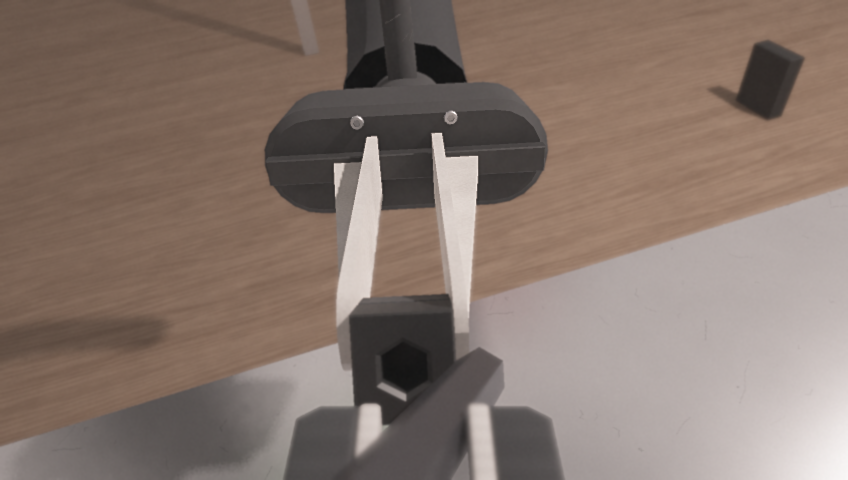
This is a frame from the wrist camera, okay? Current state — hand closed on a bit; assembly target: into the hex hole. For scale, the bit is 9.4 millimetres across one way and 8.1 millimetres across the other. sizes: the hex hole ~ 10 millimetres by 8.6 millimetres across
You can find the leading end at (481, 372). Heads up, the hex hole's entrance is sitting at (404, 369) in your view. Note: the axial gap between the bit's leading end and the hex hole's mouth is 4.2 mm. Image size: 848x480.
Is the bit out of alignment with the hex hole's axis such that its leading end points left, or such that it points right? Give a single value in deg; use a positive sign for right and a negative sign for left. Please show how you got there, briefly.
Leading end at (481, 372)
30 mm back along its center line: (428, 439)
If it were straight, that would be at (507, 443)
The difference has a component of 77.5 px left
At about 8.24 px/mm, that's 77.5 / 8.24 = 9.4 mm
Its back end leans asin(9.4 / 30) = 18° that way, so its leading end points right
=> 18
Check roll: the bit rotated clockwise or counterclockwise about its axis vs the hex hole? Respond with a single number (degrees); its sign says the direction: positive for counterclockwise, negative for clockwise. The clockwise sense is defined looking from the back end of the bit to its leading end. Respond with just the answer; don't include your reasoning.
0
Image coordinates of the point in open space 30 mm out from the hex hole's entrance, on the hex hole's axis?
(394, 434)
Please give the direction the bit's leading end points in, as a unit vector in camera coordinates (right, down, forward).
[0.32, -0.04, 0.95]
